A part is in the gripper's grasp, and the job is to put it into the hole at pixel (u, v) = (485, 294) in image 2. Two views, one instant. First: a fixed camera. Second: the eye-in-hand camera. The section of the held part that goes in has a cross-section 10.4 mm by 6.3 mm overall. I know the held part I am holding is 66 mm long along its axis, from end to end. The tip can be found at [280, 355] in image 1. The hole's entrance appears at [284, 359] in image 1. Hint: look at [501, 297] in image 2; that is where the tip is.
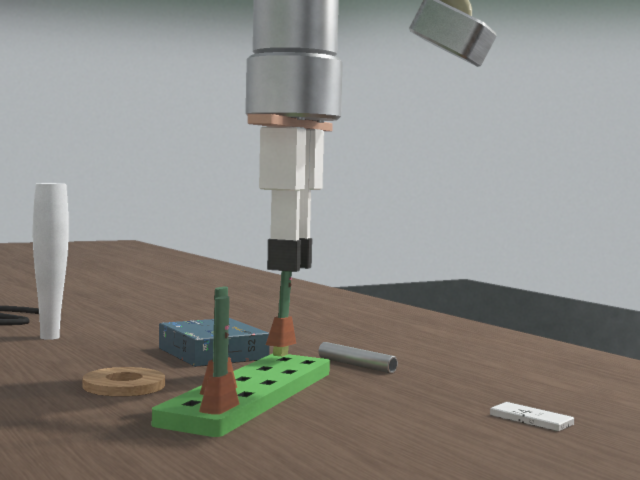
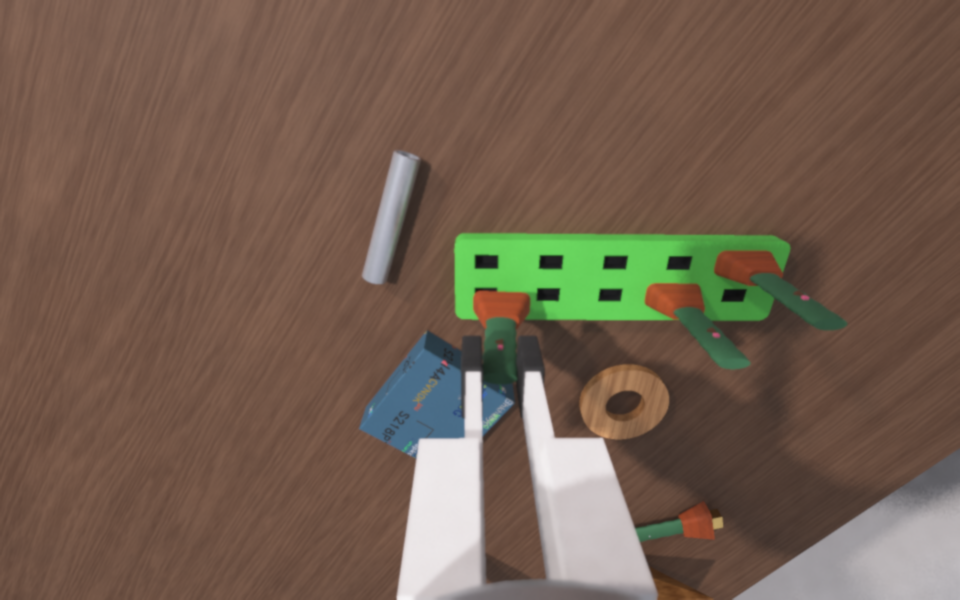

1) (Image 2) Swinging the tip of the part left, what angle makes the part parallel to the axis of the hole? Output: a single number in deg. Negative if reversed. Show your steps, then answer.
Tip at [501, 297]
50 mm back along its center line: [500, 353]
If it were straight, that would be at [509, 355]
The difference has a component of 9.1 px left
At about 2.65 px/mm, that's 9.1 / 2.65 = 3.4 mm
Its tail end leans asin(3.4 / 50) = 4° that way, so its tip points right
So: 4
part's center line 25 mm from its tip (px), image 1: [283, 317]
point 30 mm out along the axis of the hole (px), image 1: [285, 314]
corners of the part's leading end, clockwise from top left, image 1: [273, 355], [279, 353], [287, 354], [281, 356]
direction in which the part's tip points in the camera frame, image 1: [-0.08, 1.00, 0.03]
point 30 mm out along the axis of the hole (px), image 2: [487, 324]
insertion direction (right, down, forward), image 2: [-0.01, -0.44, 0.90]
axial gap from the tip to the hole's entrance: 4.1 mm
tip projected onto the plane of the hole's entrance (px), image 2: [501, 293]
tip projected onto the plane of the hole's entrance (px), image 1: [280, 361]
